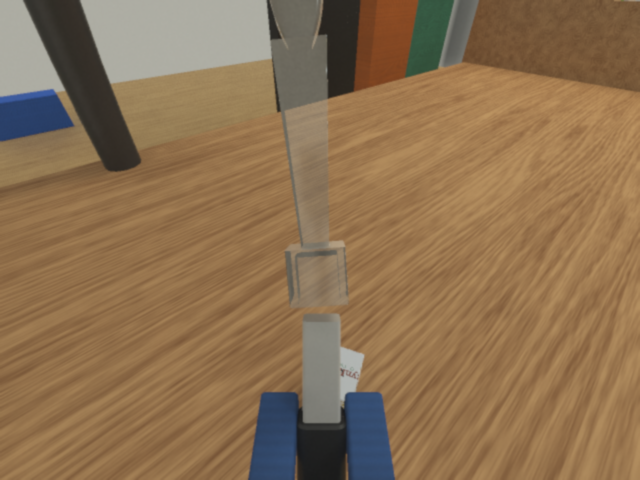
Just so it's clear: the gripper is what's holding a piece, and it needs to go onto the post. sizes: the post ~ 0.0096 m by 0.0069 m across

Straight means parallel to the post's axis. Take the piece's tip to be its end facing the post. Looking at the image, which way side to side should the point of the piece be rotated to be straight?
Left
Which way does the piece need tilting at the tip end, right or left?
Left
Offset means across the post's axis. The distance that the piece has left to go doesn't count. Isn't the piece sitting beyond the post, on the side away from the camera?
No
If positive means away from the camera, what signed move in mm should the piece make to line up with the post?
+1.5 mm
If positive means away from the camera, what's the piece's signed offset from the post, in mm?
-1.5 mm
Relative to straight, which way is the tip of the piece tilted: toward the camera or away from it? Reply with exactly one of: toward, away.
away
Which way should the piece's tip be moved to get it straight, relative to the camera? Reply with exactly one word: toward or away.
toward
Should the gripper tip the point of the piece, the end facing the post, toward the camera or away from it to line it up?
Toward the camera
